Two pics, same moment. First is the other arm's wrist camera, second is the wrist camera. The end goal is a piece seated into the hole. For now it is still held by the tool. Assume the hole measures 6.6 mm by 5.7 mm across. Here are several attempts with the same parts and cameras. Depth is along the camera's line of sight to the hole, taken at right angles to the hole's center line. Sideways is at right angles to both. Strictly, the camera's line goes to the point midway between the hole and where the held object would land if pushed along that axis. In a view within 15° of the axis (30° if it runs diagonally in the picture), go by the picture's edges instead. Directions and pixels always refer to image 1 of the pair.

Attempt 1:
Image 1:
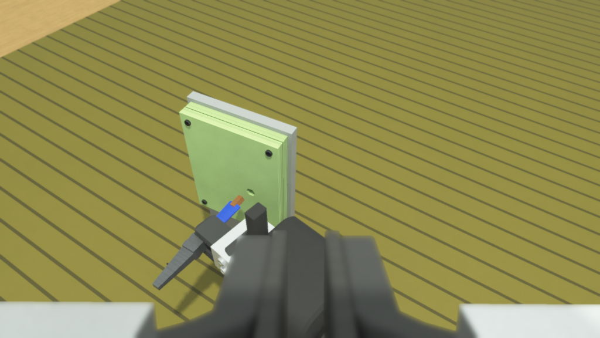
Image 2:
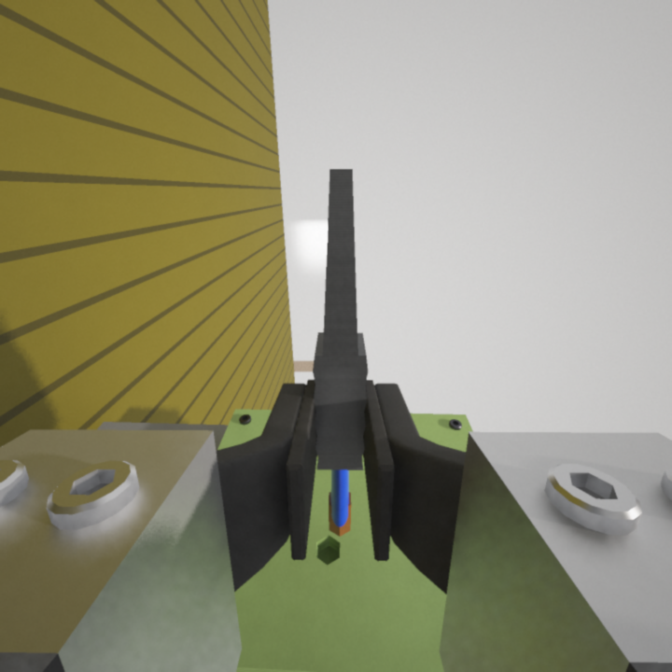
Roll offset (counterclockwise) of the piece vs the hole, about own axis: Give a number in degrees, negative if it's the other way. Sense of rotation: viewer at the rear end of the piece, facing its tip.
+1
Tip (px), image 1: [241, 198]
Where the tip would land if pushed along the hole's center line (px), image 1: [248, 188]

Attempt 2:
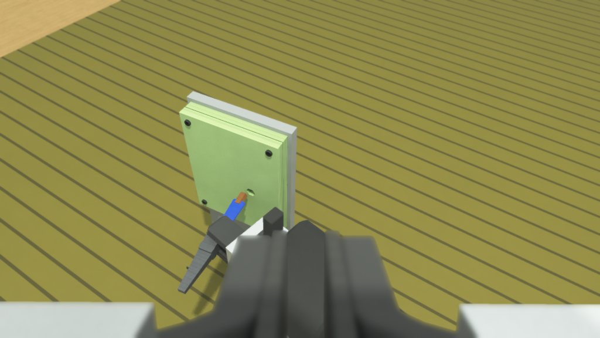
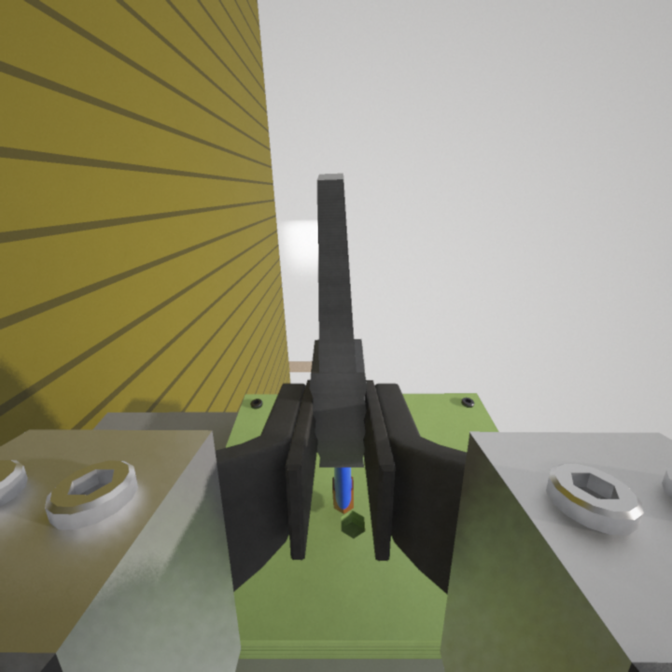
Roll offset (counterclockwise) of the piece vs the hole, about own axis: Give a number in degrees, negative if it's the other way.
-1
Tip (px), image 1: [243, 194]
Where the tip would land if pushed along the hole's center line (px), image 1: [245, 192]

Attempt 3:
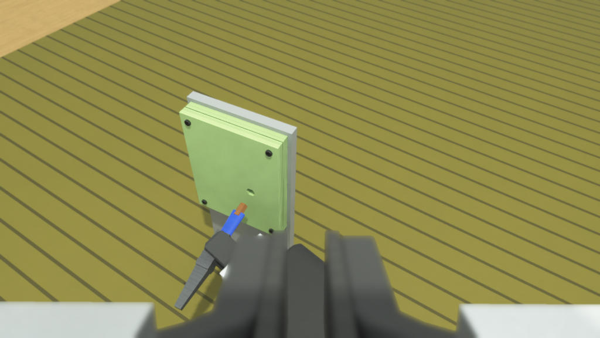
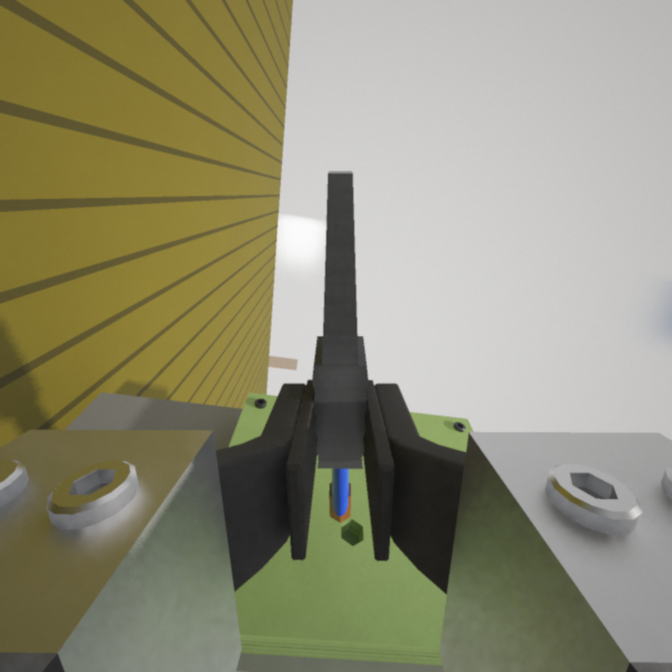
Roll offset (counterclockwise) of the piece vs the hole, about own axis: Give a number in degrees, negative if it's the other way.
0
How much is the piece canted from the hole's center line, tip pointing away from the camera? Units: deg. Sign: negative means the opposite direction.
-8
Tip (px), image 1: [243, 204]
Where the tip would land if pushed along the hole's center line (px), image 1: [250, 196]

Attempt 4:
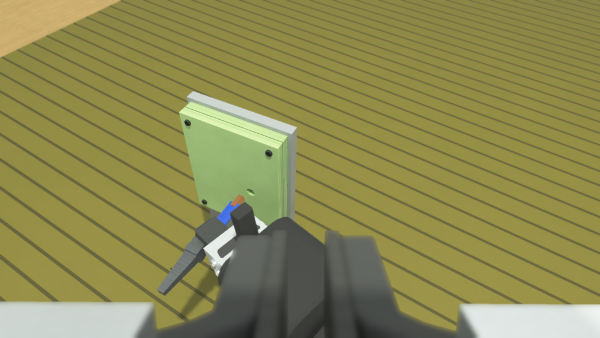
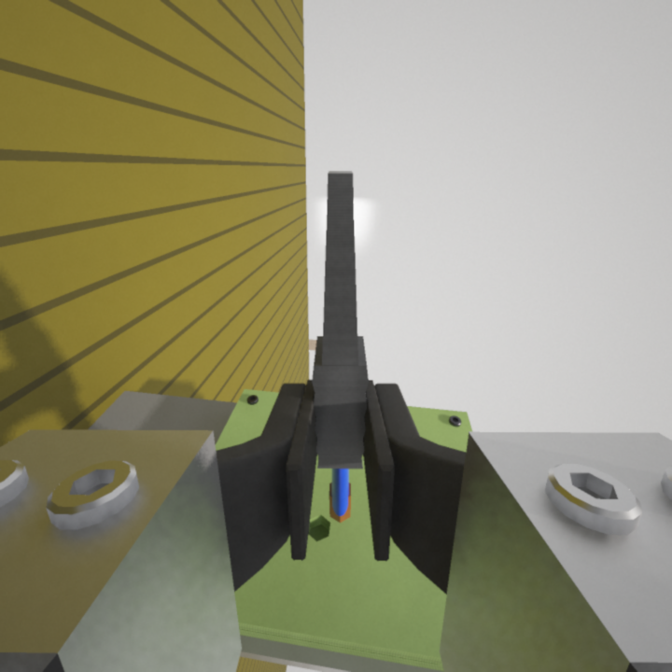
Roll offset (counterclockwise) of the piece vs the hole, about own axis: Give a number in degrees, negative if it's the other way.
+6
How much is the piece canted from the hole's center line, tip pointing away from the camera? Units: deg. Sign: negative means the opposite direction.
-3
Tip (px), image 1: [241, 197]
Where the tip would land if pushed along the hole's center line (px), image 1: [249, 186]
